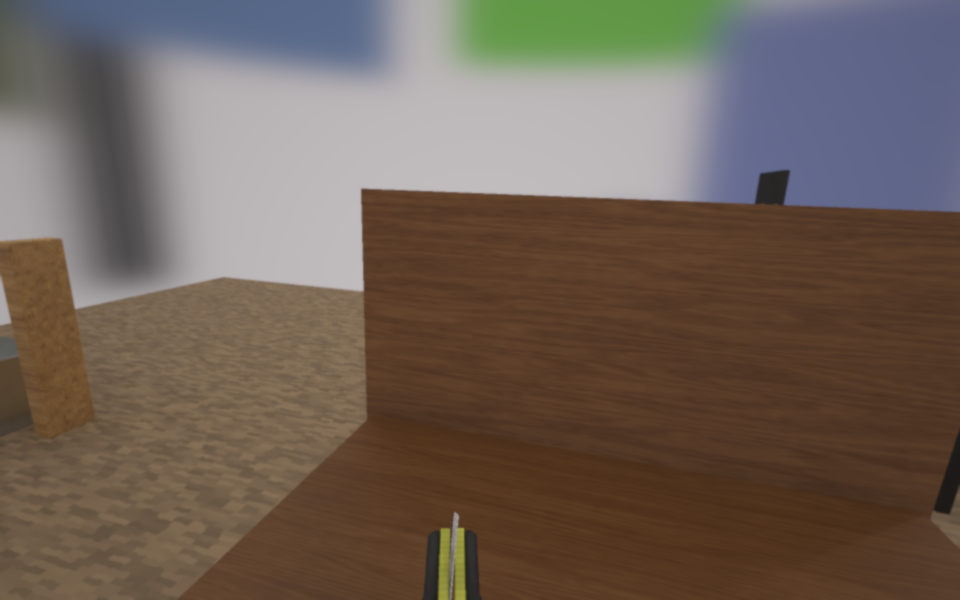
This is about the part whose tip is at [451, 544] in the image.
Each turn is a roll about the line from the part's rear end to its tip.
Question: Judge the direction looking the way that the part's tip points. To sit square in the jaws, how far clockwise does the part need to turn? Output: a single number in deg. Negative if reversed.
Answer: -5
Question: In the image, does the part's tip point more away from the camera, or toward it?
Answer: Away
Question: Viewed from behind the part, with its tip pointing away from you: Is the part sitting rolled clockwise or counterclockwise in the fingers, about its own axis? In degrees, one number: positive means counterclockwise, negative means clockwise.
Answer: -5
